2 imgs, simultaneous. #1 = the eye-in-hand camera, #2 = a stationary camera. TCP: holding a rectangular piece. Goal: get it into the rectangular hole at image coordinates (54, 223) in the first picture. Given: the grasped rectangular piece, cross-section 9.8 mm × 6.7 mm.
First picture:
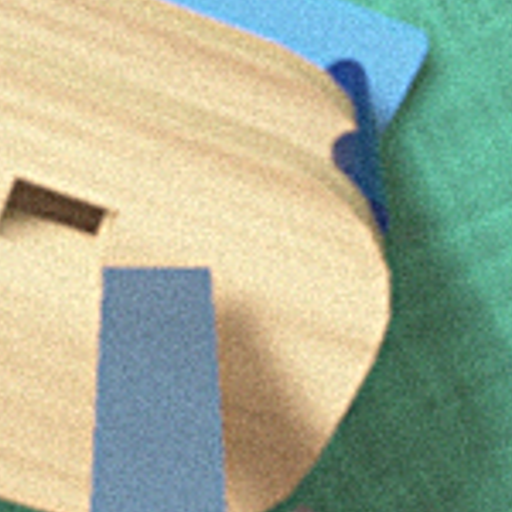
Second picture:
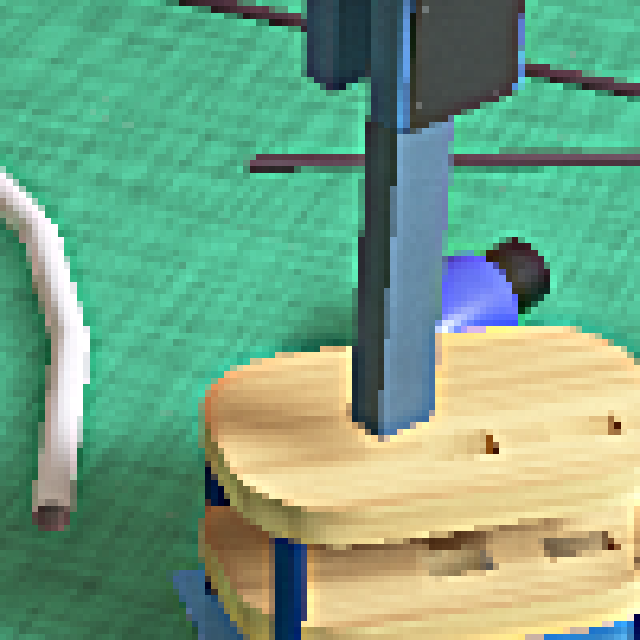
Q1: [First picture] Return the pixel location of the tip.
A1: x=157, y=299
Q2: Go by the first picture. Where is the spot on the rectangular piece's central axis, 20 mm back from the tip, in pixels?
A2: x=157, y=419
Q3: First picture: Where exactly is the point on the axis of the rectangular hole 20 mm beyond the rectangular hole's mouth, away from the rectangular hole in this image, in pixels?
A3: x=37, y=351
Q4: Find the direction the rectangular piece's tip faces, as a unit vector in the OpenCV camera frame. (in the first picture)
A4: [-0.01, -0.49, 0.87]
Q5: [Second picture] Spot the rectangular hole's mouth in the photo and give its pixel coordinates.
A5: x=461, y=445
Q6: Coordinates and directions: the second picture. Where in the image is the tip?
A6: x=391, y=418
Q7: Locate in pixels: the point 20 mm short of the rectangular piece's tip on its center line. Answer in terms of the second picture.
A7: x=398, y=298
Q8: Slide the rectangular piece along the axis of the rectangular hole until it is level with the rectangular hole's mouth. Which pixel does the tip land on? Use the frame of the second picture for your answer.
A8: x=390, y=453
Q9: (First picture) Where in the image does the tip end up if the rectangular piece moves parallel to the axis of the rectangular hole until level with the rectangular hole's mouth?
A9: x=158, y=264
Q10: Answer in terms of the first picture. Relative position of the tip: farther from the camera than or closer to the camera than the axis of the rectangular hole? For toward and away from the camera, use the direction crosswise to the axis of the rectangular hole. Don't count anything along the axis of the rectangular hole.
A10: farther
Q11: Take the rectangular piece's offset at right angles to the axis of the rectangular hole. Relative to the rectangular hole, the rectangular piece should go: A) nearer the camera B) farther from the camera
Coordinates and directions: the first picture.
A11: A
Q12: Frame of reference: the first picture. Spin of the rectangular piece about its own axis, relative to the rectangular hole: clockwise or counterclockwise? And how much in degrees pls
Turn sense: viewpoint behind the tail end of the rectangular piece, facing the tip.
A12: 22.0 deg counterclockwise
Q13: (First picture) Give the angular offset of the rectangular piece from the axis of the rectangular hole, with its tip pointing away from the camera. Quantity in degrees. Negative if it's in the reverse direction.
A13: 4.9
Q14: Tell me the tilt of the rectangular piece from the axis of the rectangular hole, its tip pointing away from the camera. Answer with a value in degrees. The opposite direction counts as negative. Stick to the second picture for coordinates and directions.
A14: 4.7
